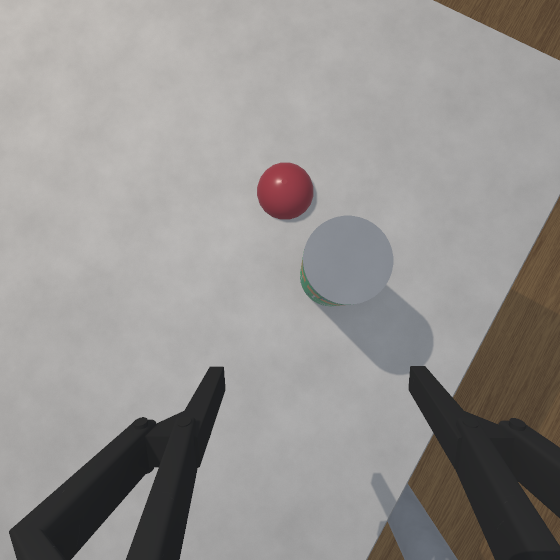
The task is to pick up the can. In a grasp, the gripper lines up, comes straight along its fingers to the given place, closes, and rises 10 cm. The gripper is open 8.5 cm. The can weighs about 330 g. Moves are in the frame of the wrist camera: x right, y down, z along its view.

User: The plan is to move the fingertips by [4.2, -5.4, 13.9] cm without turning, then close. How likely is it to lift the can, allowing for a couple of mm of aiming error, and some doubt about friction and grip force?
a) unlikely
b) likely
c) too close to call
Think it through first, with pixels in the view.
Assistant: Open fingertips: [298, 270] and [396, 269]
Their height above the table: 7.5 cm
Way in: clear.
The fingers overlap it by 5.2 cm from their tips.
Width at the pads: 6.5 cm
Once gripped, the pads press on it head-on.
Weight: about 330 g
Center of mass: [337, 269]
The pads can hold that.
Answer: b

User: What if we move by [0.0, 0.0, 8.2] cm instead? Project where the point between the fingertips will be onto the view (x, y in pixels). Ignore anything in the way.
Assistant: [303, 344]

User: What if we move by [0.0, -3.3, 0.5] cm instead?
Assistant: [314, 305]
